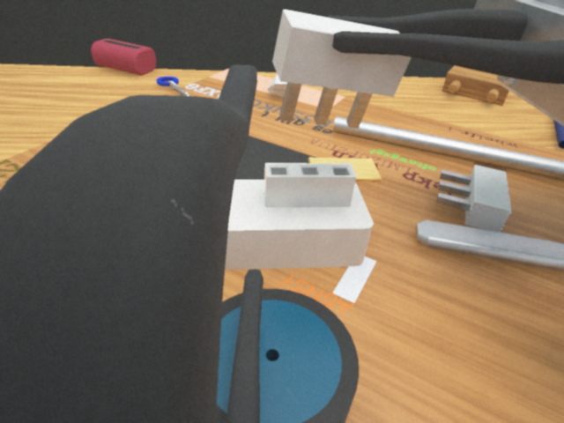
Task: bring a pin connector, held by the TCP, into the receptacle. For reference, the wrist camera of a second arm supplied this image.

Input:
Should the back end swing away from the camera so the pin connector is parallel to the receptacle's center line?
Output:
yes
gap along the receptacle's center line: 21.4 mm
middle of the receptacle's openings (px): [310, 169]

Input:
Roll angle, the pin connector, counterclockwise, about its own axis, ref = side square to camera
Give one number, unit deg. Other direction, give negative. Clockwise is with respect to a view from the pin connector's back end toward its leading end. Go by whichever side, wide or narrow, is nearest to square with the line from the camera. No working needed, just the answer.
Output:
23.7
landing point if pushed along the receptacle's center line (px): [313, 175]

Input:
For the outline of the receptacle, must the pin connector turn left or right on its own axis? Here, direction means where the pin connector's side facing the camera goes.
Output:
left

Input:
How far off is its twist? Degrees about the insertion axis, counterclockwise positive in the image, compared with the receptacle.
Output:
+6.5
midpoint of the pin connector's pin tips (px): [319, 121]

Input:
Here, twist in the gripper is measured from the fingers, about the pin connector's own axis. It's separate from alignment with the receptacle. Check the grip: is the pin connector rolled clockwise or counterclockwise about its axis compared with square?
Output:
counterclockwise

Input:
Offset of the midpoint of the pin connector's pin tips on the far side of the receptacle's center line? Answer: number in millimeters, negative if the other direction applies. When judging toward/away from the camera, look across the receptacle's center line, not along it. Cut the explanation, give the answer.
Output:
-3.9
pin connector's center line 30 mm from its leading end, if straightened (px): [331, 24]
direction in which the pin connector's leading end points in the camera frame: [-0.22, 0.71, 0.66]

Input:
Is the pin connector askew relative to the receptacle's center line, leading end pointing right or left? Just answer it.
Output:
left

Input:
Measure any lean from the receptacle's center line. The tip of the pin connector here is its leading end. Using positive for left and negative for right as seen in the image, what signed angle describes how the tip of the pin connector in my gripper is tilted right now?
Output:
9.8°
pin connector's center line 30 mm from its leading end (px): [349, 29]
